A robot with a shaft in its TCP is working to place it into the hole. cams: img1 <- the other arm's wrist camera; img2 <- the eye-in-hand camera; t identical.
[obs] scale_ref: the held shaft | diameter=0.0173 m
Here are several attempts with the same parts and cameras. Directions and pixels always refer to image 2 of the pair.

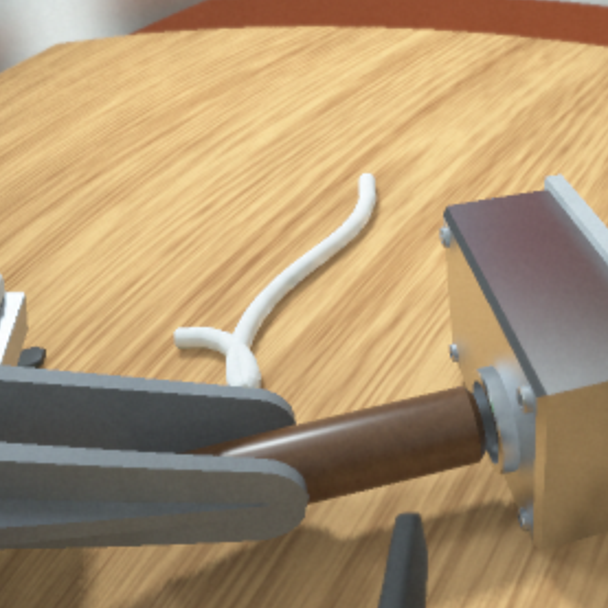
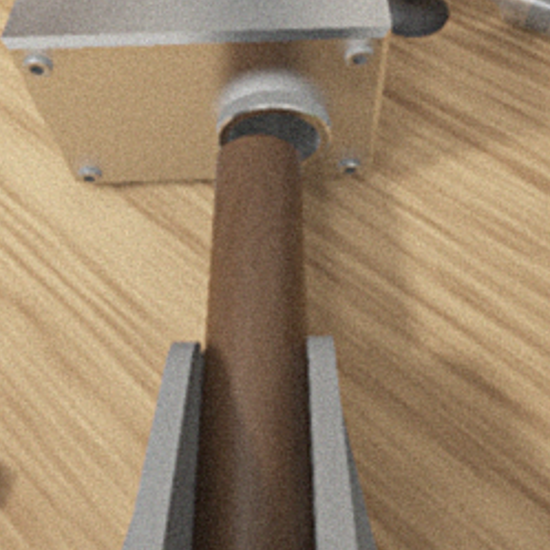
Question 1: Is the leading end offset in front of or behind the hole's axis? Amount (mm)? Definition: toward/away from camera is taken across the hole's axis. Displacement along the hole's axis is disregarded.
Behind, 2.9 mm
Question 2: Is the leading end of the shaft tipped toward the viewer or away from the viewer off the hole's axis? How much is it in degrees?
0 deg
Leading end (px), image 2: (259, 153)
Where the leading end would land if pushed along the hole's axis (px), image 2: (259, 149)

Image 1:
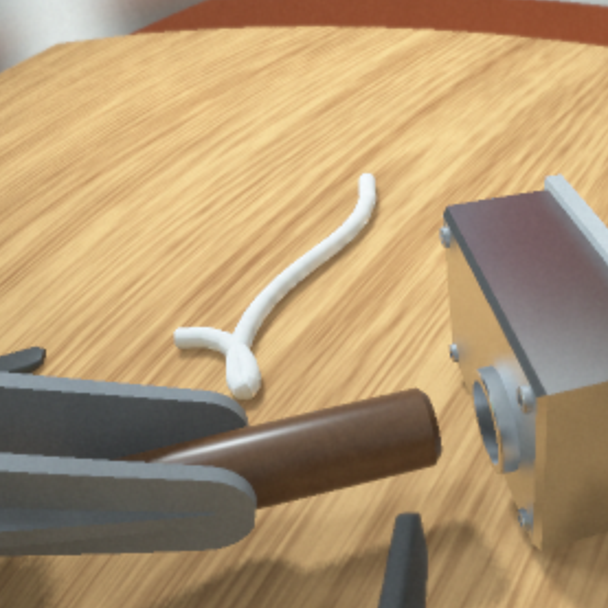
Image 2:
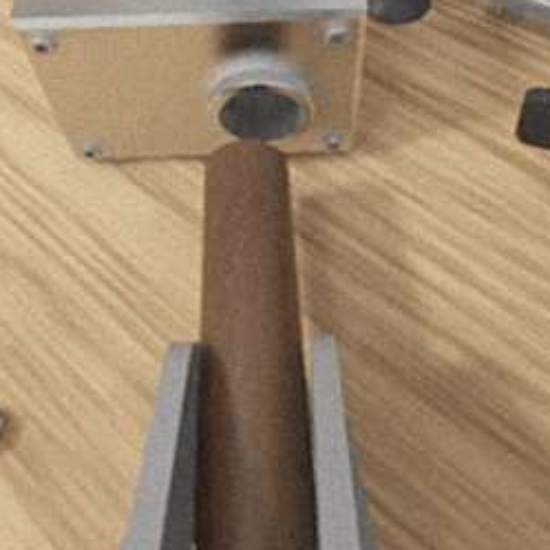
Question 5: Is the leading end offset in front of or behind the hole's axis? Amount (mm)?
Behind, 0.2 mm
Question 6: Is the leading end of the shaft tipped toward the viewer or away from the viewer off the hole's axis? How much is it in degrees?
Away, 3 deg
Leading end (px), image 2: (246, 160)
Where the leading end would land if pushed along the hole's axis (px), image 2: (247, 117)

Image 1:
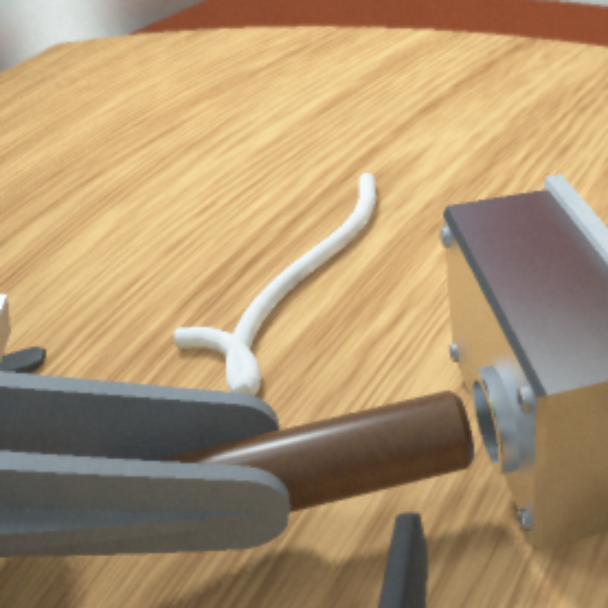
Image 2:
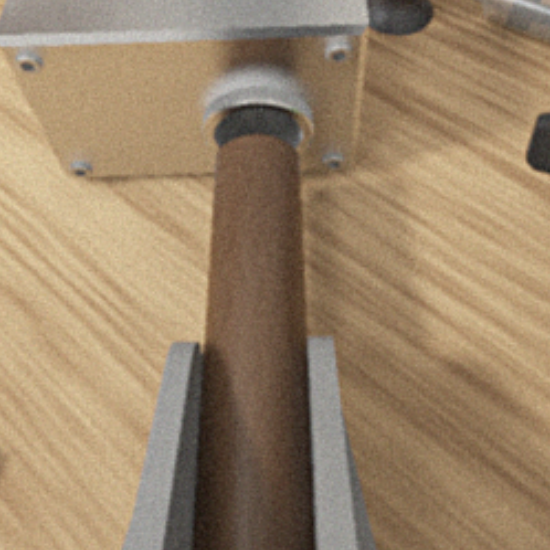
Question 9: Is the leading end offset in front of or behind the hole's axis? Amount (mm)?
0.0 mm
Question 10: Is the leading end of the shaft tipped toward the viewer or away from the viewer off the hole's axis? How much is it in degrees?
0 deg
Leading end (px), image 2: (257, 153)
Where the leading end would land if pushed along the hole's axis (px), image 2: (258, 136)

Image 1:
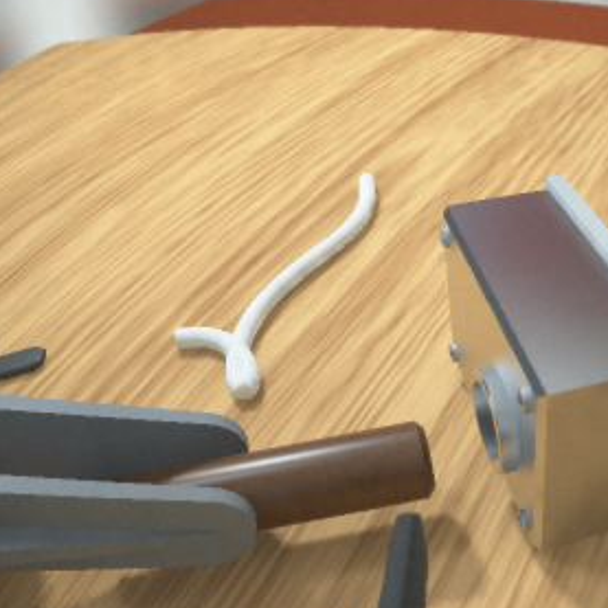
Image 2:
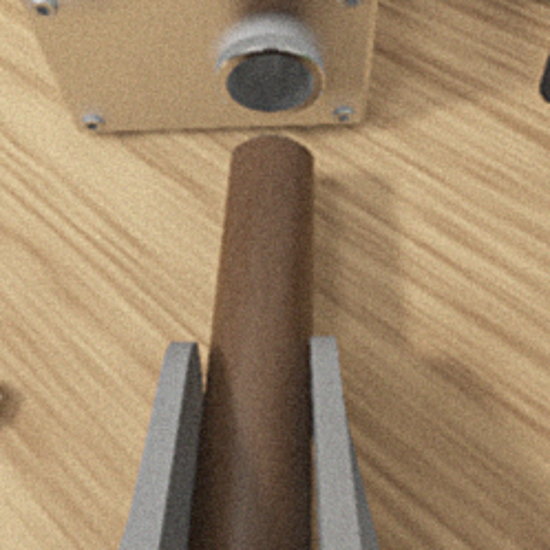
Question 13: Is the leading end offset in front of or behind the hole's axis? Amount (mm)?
Behind, 6.5 mm
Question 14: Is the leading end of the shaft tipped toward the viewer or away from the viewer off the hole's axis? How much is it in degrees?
0 deg
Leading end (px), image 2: (273, 154)
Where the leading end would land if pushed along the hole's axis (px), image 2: (272, 104)

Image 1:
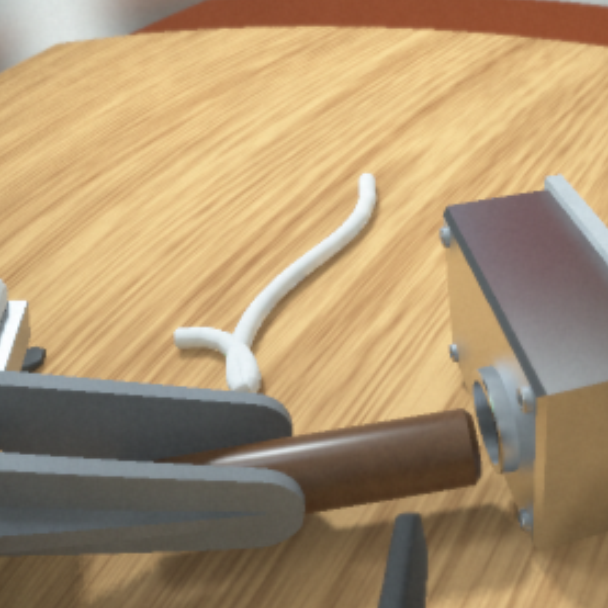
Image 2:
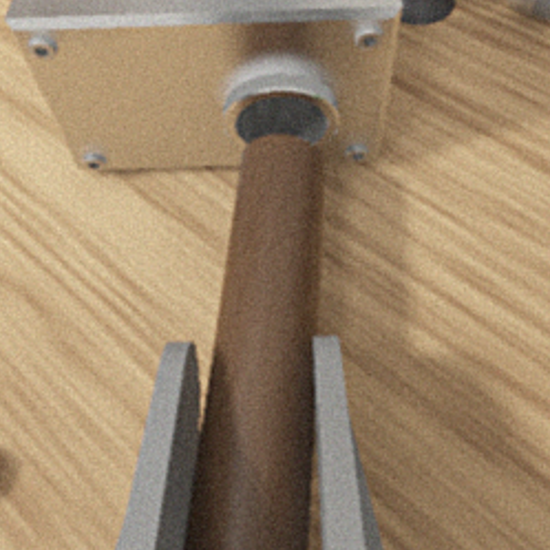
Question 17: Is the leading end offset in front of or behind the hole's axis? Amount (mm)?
Behind, 6.0 mm
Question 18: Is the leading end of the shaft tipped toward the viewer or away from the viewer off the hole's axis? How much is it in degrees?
0 deg
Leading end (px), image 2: (284, 153)
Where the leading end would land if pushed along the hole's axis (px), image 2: (284, 143)

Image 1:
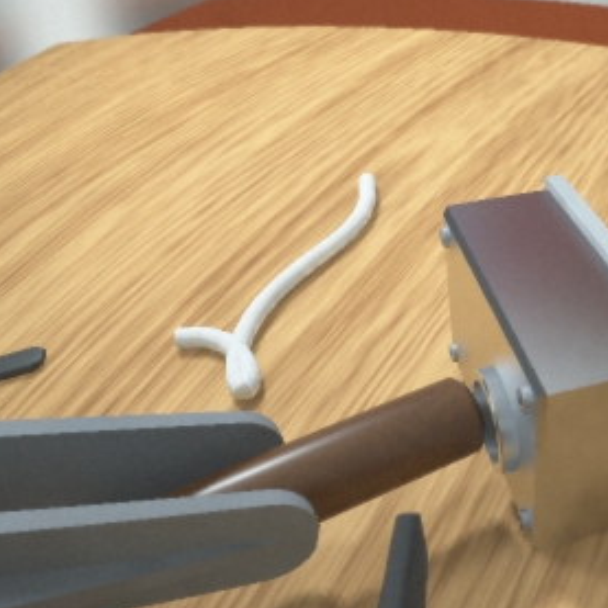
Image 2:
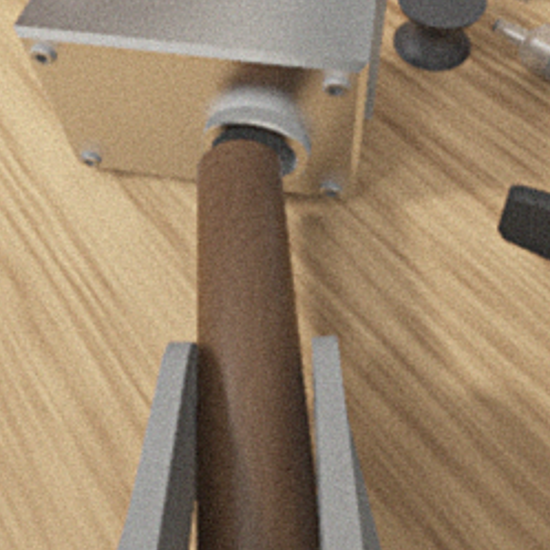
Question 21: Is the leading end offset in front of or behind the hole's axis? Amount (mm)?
In front, 1.2 mm
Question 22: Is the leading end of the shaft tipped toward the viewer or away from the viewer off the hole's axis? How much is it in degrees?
Away, 6 deg
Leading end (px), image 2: (238, 160)
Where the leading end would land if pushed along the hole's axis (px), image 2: (241, 149)
